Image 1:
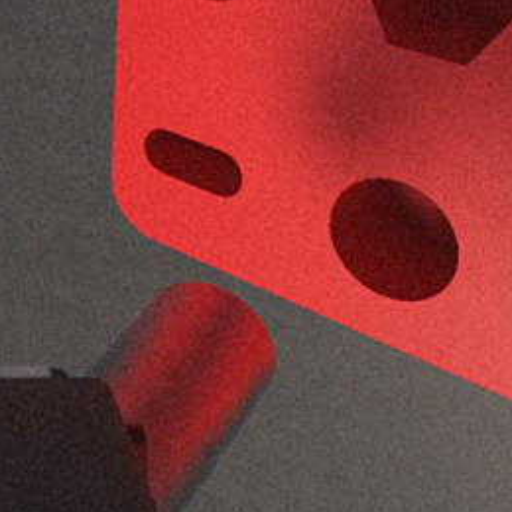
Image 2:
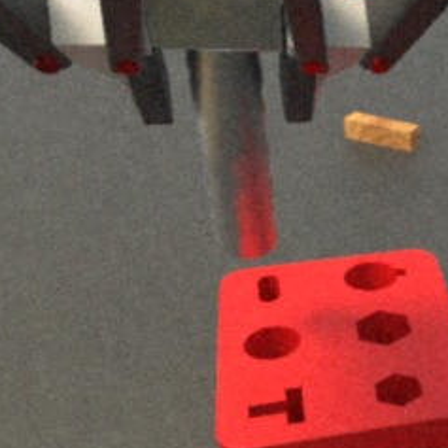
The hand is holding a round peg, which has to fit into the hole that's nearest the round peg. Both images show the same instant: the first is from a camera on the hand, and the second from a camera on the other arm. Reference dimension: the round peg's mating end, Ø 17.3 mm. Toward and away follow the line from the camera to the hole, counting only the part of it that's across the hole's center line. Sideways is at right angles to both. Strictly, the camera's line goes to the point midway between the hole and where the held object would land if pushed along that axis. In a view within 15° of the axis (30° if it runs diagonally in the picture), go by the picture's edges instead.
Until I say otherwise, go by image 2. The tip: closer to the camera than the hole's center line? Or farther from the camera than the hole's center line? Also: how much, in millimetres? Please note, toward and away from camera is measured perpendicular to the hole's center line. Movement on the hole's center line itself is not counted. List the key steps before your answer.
Image 2: tip at (246, 239), hole at (272, 342)
Image 1: tip at (204, 347), hole at (391, 240)
Let g be the gap along the axis, d the offset away from image 2's camera, and s the offset to the right in image 2
s ≈ -0.5 mm
In image 2 it looks 31.2 mm out along the axis: 0.81 g + 0.59 d = 31.2
In image 1 it looks -5.3 mm across the axis (down is positive): -0.82 d - 0.58 s = -5.3
Solving: g = 33.6 mm, d = 6.8 mm
Final answer: farther, 6.8 mm
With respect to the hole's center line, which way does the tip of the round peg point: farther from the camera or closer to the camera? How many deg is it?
farther, 12°
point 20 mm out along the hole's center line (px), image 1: (315, 309)
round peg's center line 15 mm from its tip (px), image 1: (153, 412)
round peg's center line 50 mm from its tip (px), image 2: (226, 79)
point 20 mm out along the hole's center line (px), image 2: (260, 289)
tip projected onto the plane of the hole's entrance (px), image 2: (267, 330)
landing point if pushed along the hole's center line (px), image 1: (343, 229)
